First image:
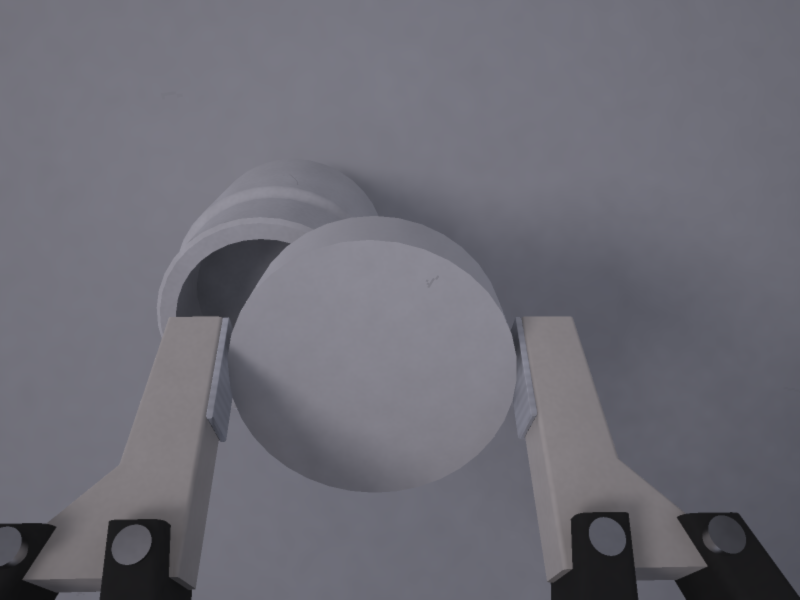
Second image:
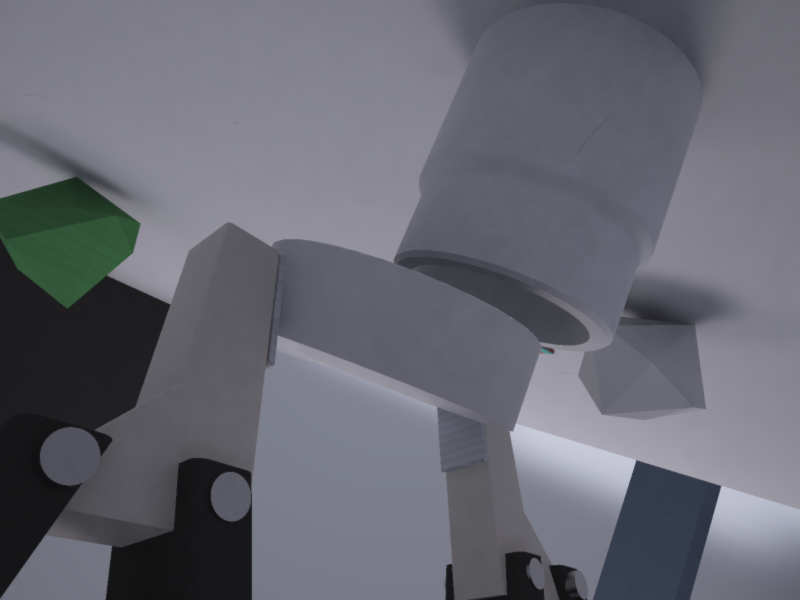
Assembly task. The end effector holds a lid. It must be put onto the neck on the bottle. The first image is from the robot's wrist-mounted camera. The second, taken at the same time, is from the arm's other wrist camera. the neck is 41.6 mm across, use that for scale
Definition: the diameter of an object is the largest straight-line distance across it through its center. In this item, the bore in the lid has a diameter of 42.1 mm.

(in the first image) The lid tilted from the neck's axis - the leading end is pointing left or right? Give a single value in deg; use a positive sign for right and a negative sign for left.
2
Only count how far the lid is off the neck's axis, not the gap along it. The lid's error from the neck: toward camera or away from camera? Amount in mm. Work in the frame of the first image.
Toward camera, 5.1 mm.
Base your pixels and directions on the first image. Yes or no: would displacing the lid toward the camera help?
No
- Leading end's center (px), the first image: x=375, y=339
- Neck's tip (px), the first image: x=268, y=325
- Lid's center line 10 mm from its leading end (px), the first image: x=373, y=367
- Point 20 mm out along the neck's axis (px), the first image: x=248, y=381
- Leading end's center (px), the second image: x=404, y=300
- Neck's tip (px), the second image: x=496, y=307
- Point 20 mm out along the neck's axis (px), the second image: x=457, y=410
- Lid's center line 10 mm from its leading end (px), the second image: x=382, y=359
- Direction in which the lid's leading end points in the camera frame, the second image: [0.36, -0.92, 0.17]
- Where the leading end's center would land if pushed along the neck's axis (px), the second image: x=423, y=256
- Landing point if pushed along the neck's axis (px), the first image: x=375, y=320
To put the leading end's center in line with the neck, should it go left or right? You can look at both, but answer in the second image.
Right
